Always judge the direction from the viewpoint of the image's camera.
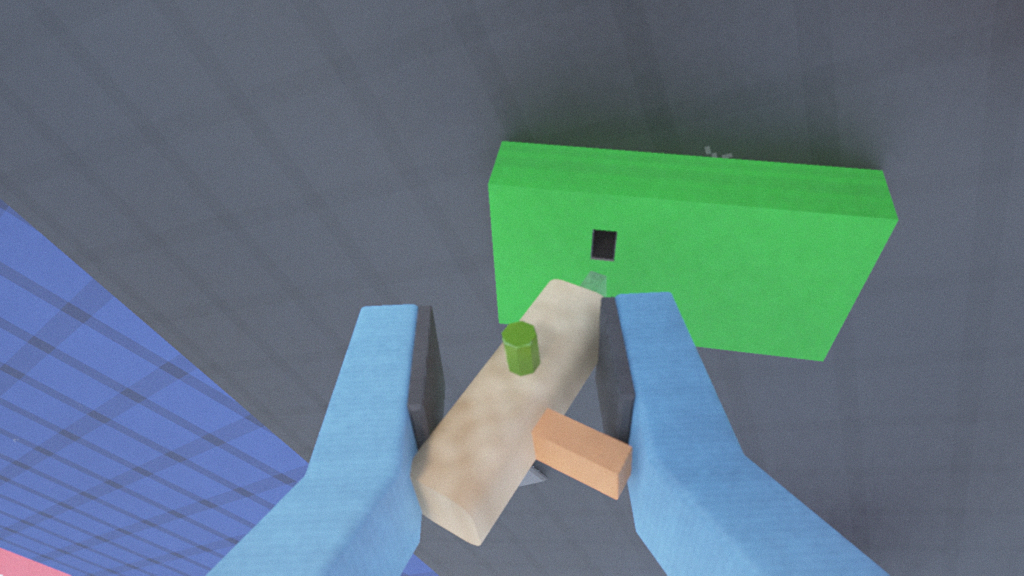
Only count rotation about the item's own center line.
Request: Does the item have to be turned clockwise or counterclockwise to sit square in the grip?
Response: clockwise

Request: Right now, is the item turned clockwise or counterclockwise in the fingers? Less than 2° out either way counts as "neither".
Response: counterclockwise
